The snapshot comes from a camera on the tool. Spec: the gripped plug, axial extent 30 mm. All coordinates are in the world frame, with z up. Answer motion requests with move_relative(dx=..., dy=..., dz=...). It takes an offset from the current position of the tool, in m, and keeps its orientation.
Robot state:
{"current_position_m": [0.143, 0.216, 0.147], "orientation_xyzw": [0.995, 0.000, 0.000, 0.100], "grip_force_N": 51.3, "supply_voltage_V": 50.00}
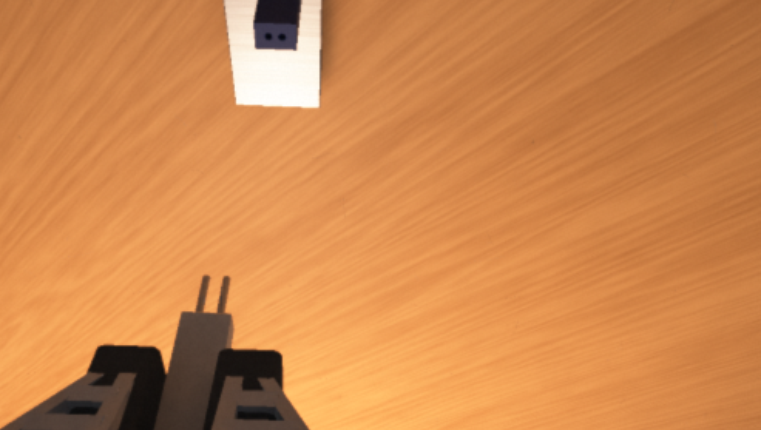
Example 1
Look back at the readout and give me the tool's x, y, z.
[0.143, 0.216, 0.147]
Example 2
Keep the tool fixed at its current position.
move_relative(dx=0.000, dy=0.000, dz=0.000)
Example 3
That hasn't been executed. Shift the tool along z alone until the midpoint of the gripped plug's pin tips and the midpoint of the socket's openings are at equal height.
move_relative(dx=0.000, dy=0.000, dz=-0.077)
